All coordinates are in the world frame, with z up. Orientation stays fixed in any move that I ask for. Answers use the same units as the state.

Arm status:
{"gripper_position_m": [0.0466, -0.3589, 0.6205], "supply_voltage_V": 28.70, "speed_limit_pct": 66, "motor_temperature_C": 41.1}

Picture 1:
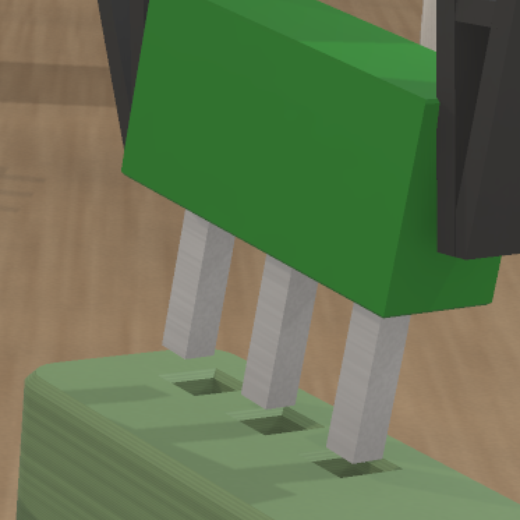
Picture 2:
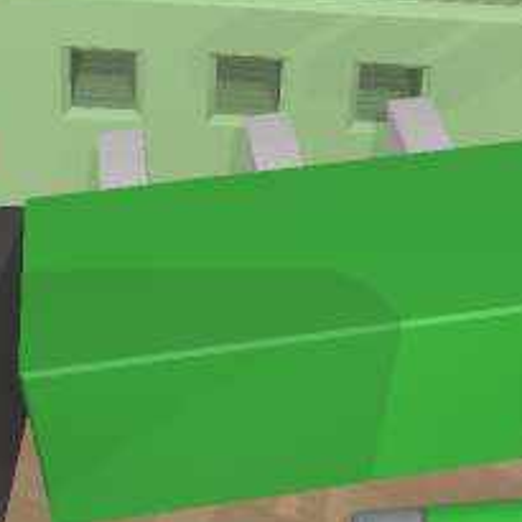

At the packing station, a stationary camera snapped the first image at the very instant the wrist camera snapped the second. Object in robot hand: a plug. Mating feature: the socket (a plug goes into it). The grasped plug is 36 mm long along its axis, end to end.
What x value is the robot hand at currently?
0.0466 m
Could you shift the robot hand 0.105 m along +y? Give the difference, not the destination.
[0.0000, 0.1050, 0.0000]
